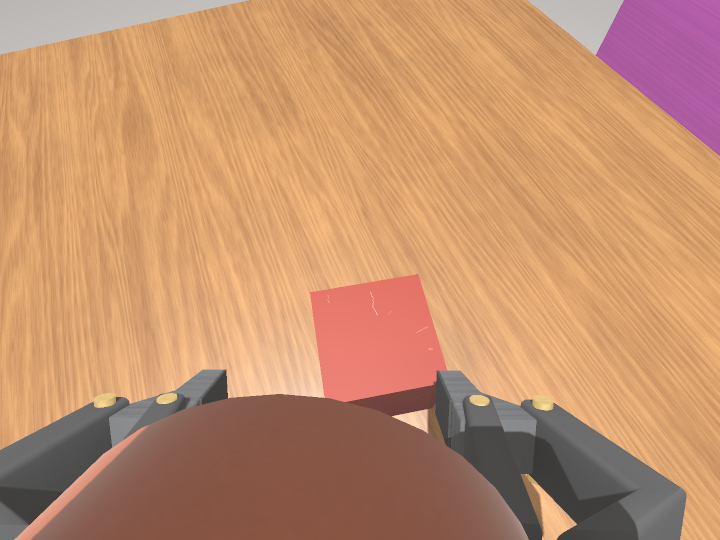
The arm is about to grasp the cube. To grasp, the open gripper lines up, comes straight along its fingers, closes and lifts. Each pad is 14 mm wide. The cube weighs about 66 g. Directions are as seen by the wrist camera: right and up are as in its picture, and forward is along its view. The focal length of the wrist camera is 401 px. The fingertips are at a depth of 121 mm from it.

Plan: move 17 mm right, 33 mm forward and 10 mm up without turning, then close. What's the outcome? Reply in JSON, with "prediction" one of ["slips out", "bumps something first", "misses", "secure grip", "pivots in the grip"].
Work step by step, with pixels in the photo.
Open fingertips: (300, 340) and (464, 340)
Their height above the table: 29 mm
Way in: clear.
The fingers overlap it by 23 mm from their tips.
Width at the pads: 46 mm
Once gripped, the pads press on it about 5° from head-on.
Weight: about 66 g
Center of mass: (374, 353)
The pads can hold that.
Answer: {"prediction": "secure grip"}

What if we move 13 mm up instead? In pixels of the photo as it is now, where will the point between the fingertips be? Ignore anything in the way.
(331, 347)

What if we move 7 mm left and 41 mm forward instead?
(322, 361)

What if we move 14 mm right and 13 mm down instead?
(378, 433)
